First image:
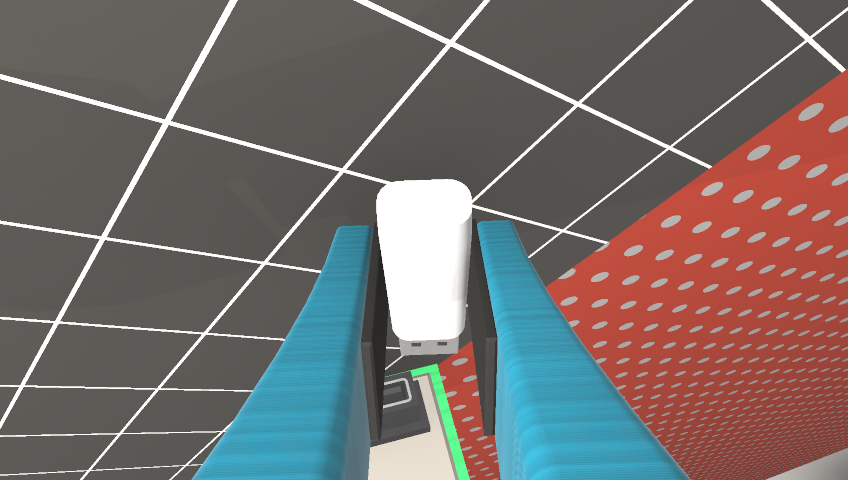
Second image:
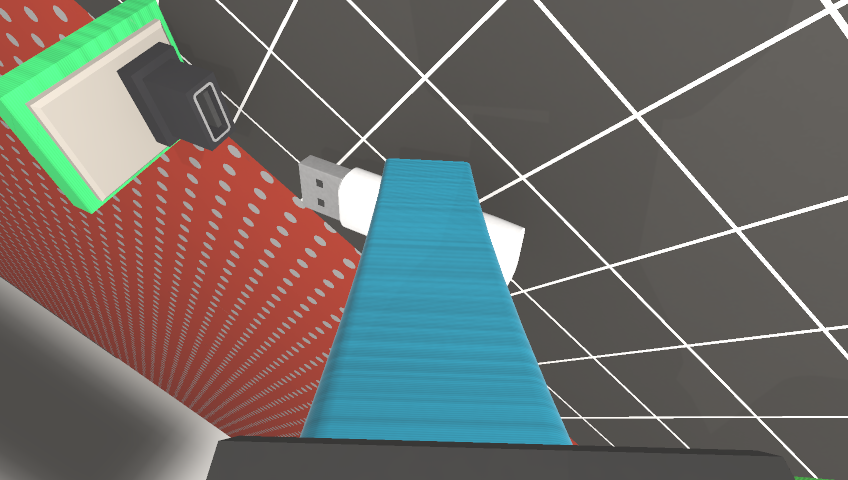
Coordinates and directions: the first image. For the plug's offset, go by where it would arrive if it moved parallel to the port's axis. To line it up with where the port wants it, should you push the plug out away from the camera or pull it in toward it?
Pull in

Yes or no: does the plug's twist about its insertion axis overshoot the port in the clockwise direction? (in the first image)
Yes

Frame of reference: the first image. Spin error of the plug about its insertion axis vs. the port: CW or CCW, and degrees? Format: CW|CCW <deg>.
CW 13

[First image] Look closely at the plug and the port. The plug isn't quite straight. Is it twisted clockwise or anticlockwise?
clockwise

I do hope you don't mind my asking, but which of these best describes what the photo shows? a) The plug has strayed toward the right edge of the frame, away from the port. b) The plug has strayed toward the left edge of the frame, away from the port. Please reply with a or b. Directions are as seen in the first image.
a

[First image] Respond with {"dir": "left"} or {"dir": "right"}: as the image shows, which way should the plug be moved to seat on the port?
{"dir": "left"}
